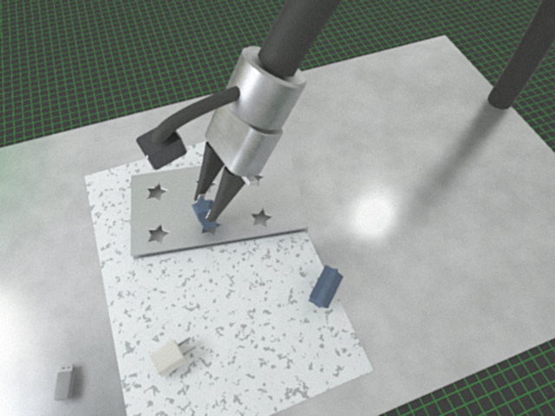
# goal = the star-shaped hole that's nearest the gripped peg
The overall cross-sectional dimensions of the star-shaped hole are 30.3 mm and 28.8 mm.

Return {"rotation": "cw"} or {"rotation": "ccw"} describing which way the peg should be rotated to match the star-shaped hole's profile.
{"rotation": "cw"}

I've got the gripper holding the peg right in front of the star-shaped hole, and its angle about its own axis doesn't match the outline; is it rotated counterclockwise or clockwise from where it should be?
It's rotated 23° counterclockwise from where it should be.

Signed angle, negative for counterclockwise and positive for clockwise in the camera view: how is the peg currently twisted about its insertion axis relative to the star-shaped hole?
-23°

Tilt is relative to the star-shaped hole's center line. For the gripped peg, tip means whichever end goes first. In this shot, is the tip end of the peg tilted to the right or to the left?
It's tilted to the right.

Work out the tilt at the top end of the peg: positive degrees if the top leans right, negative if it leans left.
-3°

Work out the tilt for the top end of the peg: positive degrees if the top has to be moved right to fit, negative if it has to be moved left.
+3°

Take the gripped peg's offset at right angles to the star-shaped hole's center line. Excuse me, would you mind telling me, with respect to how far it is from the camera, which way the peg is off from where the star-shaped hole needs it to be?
Too far from the camera
